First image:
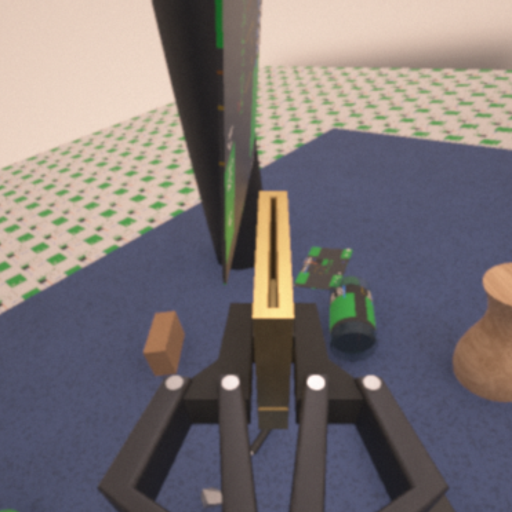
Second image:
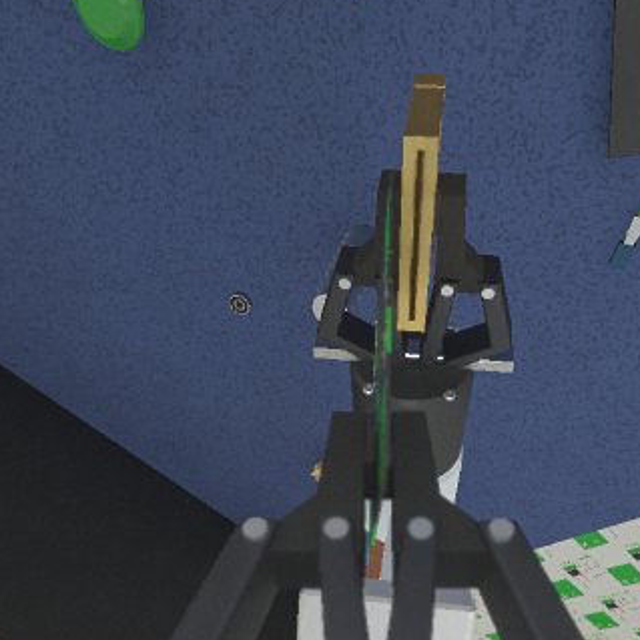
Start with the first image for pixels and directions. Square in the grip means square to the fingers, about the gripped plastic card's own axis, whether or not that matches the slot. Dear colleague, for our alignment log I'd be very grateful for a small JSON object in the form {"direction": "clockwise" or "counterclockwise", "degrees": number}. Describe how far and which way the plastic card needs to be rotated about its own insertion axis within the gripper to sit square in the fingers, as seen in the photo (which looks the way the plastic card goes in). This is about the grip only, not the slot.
{"direction": "counterclockwise", "degrees": 4}
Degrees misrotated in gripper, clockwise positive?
+4°
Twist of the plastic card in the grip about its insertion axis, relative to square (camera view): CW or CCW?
CW
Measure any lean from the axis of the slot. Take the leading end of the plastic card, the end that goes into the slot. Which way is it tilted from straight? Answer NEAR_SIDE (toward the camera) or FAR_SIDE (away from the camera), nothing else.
FAR_SIDE
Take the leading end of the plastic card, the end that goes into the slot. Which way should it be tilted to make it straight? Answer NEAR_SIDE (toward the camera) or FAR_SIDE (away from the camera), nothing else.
NEAR_SIDE
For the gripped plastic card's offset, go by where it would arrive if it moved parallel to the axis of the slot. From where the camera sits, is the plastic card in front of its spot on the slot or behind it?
behind
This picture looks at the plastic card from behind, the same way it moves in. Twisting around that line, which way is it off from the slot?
Clockwise.
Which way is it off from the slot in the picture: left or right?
Left
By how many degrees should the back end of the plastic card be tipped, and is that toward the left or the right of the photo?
5°, toward the left.
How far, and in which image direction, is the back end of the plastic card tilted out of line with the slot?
5° to the right
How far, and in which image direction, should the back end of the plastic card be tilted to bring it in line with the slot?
5° to the left
